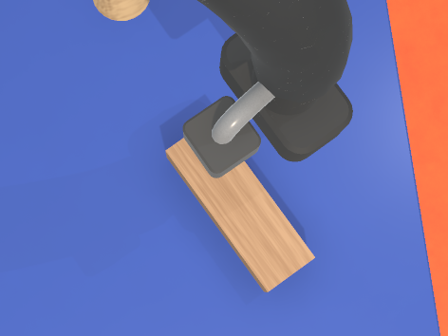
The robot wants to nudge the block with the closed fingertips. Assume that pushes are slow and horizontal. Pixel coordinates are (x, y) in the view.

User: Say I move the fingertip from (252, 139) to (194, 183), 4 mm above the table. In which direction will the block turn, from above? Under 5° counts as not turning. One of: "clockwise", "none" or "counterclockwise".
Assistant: counterclockwise
